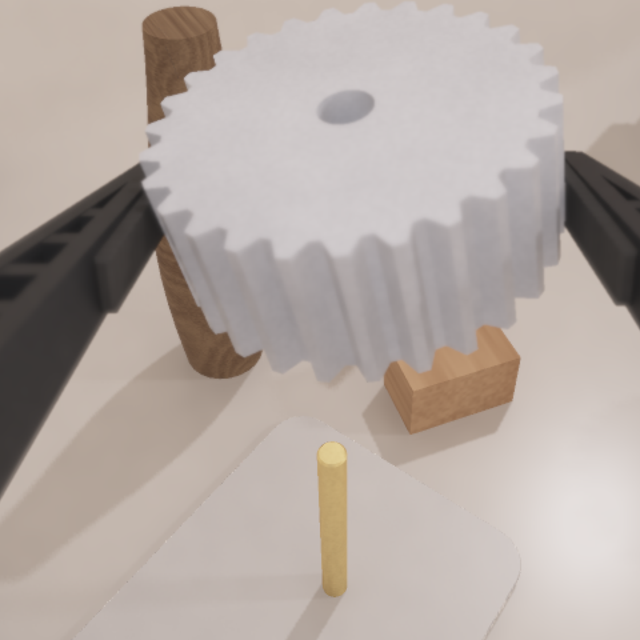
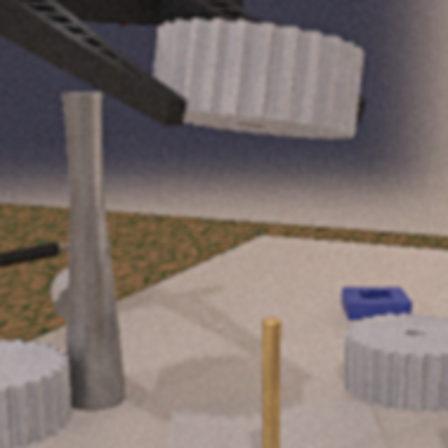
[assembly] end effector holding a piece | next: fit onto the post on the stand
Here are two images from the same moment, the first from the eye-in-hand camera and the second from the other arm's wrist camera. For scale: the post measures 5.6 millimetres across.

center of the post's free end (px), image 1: (331, 453)
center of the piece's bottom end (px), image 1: (372, 228)
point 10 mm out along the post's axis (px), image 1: (331, 419)
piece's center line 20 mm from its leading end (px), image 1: (347, 115)
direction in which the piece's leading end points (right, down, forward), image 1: [0.17, 0.74, 0.65]
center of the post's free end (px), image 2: (271, 319)
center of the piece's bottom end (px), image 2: (251, 125)
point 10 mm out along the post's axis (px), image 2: (271, 285)
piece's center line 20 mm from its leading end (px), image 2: (260, 48)
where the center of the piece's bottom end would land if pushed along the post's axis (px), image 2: (252, 323)
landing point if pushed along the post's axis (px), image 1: (367, 453)
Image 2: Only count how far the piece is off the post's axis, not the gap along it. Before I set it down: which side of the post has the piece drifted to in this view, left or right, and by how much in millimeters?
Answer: Left, 5.3 millimeters
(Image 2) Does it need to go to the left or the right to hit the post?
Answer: right
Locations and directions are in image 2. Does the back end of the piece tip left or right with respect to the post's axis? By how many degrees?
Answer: right, 7°
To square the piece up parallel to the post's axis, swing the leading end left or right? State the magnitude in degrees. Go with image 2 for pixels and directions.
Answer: right, 7°
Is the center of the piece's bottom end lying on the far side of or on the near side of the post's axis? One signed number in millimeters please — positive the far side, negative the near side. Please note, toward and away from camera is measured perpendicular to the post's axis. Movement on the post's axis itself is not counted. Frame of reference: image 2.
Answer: -4.0
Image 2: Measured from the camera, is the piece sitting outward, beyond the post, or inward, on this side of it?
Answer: Inward
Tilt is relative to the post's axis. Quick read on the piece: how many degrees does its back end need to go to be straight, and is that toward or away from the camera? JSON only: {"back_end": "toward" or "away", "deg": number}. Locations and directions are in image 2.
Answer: {"back_end": "toward", "deg": 8}
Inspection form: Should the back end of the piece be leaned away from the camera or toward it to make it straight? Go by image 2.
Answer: The back end should be leaned 8° toward the camera.
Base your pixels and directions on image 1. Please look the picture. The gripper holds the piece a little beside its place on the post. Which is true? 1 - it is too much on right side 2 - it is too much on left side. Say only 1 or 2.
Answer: 1
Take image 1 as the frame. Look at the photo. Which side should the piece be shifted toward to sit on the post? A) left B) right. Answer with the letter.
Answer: A
